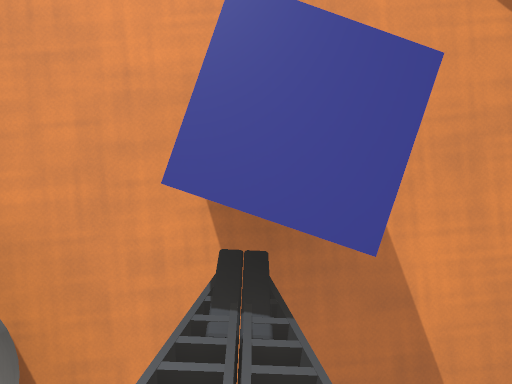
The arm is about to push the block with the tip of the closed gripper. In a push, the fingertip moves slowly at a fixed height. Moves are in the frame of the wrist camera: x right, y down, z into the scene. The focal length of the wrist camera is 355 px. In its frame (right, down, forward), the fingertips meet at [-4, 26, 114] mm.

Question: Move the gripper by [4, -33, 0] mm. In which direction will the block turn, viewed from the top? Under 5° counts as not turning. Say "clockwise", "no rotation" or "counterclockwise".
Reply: clockwise

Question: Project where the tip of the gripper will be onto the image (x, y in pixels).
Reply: [253, 170]

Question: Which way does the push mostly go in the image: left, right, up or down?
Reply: up

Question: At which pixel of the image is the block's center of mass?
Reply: [285, 142]

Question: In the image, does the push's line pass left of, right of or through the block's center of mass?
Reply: Left of it
